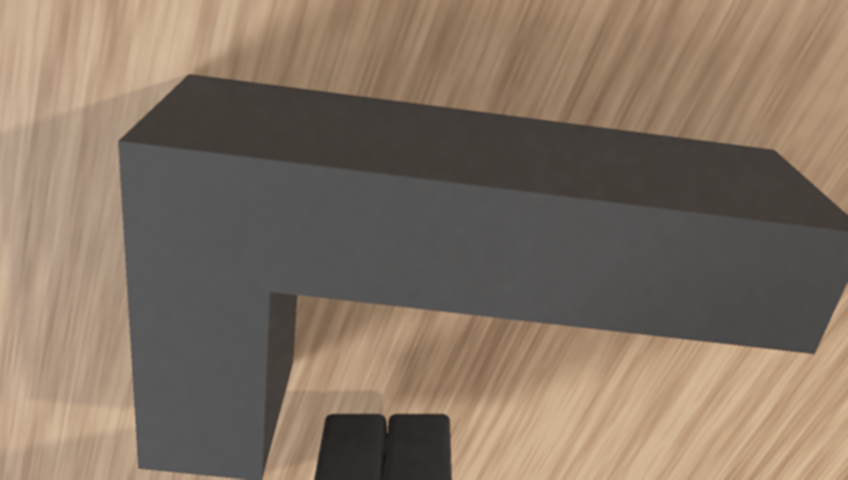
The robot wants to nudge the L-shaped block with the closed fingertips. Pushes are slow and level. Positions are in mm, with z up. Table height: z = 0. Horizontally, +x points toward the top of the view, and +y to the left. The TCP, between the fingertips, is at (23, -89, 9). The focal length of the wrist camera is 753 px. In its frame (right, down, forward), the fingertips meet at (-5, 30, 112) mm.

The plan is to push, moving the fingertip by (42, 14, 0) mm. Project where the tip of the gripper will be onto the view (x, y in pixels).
(270, 177)

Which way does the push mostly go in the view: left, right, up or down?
up

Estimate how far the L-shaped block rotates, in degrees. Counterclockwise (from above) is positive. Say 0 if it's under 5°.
-32

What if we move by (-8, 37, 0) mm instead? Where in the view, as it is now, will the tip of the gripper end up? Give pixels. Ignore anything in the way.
(149, 477)
